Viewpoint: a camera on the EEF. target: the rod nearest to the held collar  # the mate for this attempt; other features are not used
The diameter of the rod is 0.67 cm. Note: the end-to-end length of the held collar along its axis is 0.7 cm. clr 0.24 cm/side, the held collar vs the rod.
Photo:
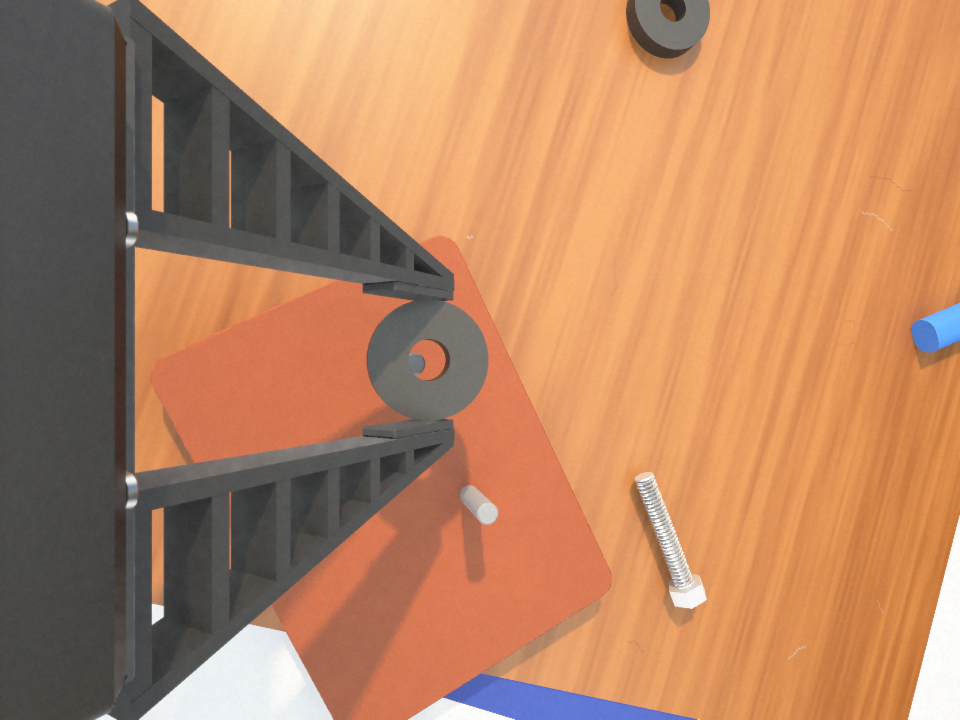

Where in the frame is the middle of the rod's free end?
(414, 363)
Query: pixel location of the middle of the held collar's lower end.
(425, 360)
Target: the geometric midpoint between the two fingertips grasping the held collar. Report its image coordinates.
(438, 360)
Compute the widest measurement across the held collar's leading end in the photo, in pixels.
116 px
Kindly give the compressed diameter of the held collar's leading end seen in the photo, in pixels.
115 px
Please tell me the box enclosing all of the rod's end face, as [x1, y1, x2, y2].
[405, 354, 424, 373]
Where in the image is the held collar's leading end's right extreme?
(482, 360)
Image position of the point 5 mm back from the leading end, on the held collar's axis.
(428, 360)
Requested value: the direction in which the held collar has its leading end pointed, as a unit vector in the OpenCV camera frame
[-0.23, 0.00, 0.97]
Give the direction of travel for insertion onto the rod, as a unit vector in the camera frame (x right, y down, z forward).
[-0.23, 0.00, 0.97]
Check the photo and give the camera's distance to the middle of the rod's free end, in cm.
17.5 cm
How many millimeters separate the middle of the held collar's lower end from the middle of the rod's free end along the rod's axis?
Unclear from nearly end-on: about 0 to 17 mm. A look from the side would help.
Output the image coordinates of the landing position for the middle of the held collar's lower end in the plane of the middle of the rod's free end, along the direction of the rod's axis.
(422, 360)
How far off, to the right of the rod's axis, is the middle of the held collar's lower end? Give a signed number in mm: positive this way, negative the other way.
+2.3
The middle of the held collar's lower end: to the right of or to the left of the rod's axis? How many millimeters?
Right, 2.3 mm
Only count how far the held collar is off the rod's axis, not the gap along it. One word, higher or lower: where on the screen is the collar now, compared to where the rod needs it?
higher
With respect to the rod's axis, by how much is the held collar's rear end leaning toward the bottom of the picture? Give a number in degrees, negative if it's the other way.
0
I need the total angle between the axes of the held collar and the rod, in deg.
0 deg
